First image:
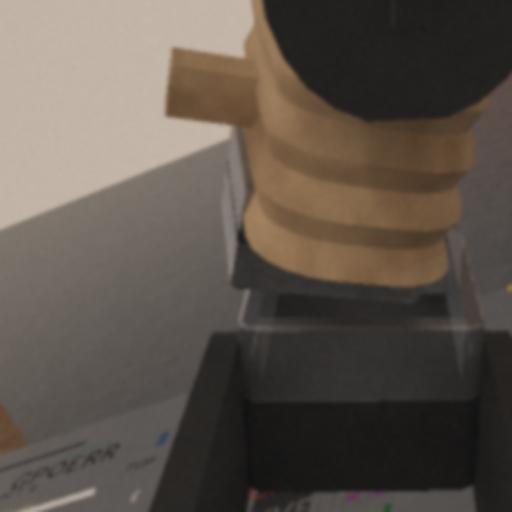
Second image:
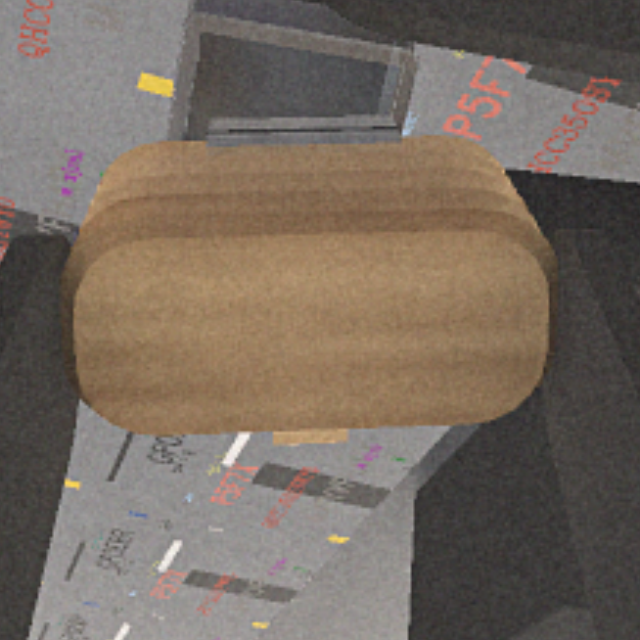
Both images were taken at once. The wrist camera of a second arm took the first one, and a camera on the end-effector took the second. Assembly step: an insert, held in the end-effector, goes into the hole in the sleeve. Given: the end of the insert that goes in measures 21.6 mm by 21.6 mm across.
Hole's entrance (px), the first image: [362, 271]
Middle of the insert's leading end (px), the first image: [313, 255]
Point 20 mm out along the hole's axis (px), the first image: [362, 121]
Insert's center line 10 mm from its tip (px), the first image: [328, 180]
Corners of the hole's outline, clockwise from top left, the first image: [276, 234], [447, 234], [465, 317], [258, 317]
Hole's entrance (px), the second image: [283, 137]
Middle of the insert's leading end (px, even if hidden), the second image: [302, 200]
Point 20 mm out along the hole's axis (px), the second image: [280, 225]
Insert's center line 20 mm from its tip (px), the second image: [308, 265]
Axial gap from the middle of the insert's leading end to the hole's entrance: 4.0 mm
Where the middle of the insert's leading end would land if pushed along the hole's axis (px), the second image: [302, 184]
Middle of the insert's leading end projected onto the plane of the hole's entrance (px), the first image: [313, 284]
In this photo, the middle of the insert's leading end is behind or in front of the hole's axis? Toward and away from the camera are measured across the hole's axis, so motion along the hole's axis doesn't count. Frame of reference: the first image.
In front
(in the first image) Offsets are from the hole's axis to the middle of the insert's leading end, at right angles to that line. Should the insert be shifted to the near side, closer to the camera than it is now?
No
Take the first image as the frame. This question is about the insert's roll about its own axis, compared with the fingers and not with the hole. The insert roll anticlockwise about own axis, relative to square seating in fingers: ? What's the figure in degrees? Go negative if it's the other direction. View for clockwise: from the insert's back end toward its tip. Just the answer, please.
0
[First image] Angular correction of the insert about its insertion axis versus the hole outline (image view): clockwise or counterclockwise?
clockwise
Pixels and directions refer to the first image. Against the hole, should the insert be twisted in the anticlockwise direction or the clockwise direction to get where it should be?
clockwise
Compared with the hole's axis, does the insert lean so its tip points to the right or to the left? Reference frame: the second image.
Left
